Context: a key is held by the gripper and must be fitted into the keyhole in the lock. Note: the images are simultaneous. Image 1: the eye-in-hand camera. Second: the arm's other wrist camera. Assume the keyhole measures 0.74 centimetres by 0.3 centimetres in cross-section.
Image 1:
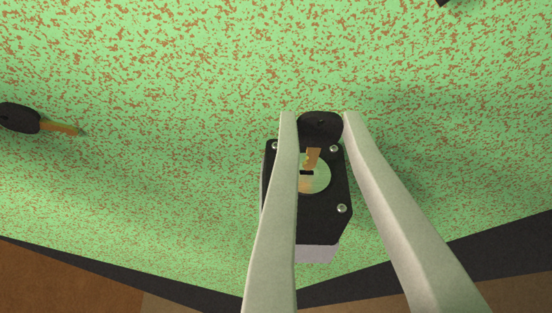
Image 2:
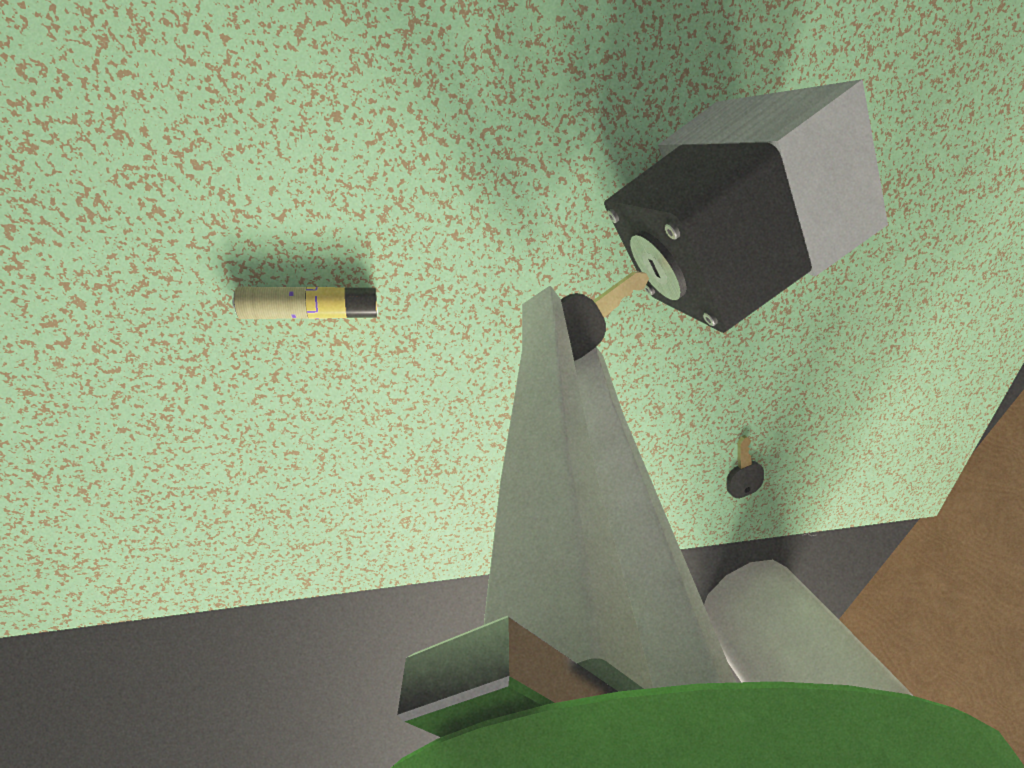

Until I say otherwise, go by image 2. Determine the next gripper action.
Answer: It's lined up and straight, so guide it straight in.
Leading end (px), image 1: (307, 168)
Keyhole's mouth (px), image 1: (306, 172)
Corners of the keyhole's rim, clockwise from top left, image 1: (299, 169), (313, 170), (313, 175), (299, 174)
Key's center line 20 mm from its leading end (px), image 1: (314, 143)
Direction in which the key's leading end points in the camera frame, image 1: [-0.10, 0.59, 0.80]
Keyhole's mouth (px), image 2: (654, 268)
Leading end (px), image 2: (645, 275)
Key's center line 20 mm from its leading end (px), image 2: (596, 310)
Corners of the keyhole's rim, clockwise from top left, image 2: (647, 258), (652, 260), (661, 278), (656, 276)
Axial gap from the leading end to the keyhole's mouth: 3.5 mm
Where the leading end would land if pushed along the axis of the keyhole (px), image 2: (654, 268)
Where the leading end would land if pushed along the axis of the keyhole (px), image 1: (306, 172)
